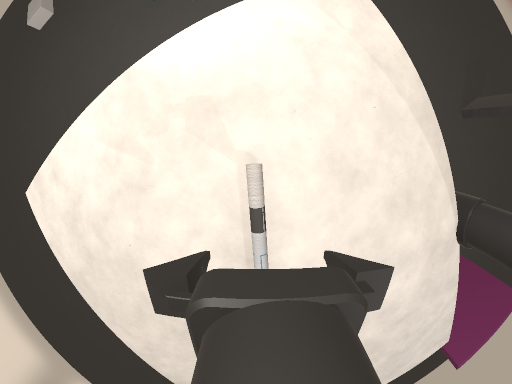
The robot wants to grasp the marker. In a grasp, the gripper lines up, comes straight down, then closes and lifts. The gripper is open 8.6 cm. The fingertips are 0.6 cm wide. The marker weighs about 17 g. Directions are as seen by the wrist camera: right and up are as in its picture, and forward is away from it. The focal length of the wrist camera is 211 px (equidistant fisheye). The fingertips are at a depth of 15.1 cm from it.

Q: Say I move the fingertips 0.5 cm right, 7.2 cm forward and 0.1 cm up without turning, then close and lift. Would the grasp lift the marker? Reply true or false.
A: true

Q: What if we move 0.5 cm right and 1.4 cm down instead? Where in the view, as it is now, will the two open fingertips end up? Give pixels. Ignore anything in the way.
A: [217, 272] and [328, 270]

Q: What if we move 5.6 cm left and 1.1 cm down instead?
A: [145, 262] and [250, 270]

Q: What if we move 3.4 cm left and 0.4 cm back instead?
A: [166, 253] and [280, 257]

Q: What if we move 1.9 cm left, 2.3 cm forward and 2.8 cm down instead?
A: [196, 275] and [293, 277]
